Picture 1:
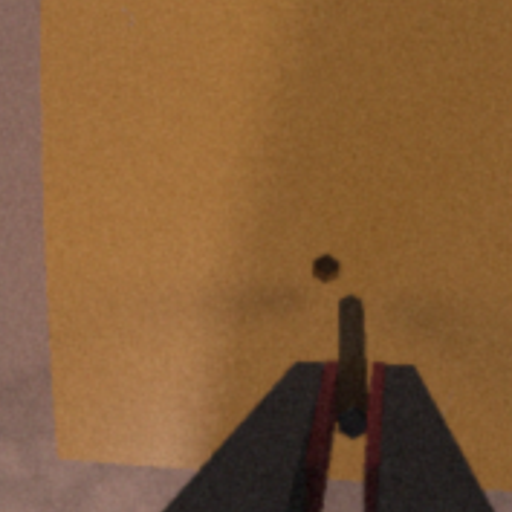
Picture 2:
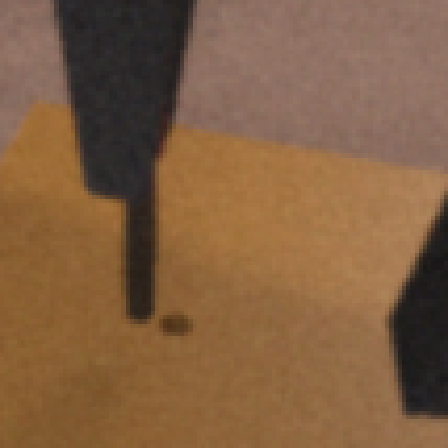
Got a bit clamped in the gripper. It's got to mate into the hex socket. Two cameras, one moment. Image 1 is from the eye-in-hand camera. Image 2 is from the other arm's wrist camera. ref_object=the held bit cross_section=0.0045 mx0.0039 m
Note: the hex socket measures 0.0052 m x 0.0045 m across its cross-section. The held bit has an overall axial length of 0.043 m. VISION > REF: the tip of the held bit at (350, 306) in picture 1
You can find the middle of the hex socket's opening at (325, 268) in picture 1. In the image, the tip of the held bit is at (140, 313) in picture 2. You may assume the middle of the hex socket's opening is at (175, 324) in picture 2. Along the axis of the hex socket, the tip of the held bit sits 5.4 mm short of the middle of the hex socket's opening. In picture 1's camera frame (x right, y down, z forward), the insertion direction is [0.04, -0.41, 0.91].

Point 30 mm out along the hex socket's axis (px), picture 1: (309, 328)
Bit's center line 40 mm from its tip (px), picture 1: (353, 414)
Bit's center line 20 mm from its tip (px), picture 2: (139, 213)
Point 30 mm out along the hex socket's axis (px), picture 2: (188, 167)
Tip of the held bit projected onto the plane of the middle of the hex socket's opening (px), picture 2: (138, 339)
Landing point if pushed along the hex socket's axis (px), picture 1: (352, 296)

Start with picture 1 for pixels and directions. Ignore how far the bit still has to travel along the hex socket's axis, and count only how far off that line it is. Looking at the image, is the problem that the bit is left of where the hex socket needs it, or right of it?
It's right of it.

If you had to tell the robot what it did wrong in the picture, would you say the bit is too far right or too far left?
I'd say it's too far right.

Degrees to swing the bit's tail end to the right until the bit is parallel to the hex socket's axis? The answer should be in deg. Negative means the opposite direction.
-3

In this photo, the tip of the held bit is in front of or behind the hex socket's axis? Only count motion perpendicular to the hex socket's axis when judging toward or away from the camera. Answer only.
Behind

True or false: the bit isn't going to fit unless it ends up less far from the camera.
True
